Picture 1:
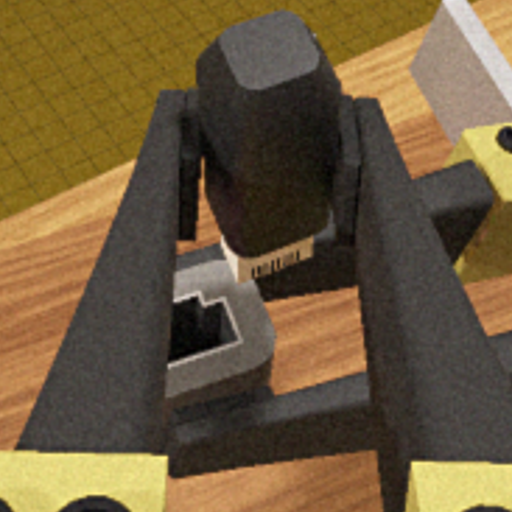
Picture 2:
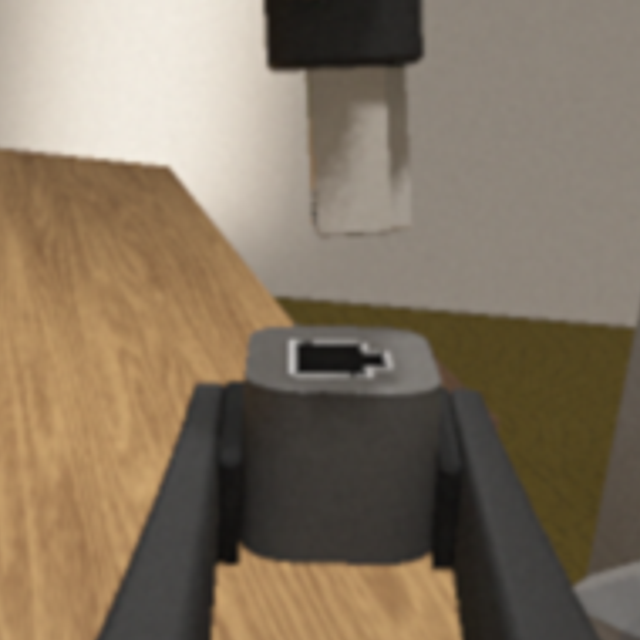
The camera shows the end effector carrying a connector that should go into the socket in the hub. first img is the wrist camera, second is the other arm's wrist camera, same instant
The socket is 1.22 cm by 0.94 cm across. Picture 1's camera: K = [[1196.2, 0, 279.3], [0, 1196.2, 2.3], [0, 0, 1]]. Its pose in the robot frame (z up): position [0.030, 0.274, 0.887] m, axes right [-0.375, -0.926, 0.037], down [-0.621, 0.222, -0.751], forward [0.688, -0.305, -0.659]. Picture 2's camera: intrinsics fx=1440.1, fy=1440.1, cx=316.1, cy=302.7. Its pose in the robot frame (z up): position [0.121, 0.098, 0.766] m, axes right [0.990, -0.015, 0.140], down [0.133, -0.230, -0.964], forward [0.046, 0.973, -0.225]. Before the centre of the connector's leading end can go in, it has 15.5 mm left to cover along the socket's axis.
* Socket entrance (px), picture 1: (193, 332)
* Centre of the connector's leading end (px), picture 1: (266, 251)
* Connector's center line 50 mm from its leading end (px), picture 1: (269, 62)
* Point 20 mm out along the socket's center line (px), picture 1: (196, 264)
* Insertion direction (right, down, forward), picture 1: [-0.07, 0.68, 0.73]
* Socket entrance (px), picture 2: (329, 358)
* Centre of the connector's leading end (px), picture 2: (350, 230)
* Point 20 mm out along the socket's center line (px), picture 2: (336, 166)
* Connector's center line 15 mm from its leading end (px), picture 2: (343, 67)
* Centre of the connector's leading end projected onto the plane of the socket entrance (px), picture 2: (344, 390)
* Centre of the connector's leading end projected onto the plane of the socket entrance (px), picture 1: (260, 304)

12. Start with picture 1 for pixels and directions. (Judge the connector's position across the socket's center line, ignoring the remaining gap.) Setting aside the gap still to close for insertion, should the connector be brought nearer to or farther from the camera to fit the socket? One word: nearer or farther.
nearer

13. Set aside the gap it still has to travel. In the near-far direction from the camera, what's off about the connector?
It's too far from the camera.

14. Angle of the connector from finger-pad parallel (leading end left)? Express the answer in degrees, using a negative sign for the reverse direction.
-3

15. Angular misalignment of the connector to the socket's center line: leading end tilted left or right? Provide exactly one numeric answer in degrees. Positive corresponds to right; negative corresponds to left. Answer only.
3

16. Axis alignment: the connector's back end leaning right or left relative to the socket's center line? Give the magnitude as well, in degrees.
Left, 3 degrees

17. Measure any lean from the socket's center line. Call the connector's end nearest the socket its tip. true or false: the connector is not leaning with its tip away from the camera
false

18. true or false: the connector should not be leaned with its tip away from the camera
true

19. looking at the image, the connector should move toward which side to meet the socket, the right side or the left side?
the left side

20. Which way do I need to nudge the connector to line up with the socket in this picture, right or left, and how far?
Left, 9.9 mm

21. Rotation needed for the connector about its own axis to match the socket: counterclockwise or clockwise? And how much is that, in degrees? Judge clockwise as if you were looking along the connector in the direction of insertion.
Clockwise, 2 degrees

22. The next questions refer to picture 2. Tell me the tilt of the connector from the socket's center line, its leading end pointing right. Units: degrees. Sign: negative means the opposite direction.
5

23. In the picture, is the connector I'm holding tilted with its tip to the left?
No
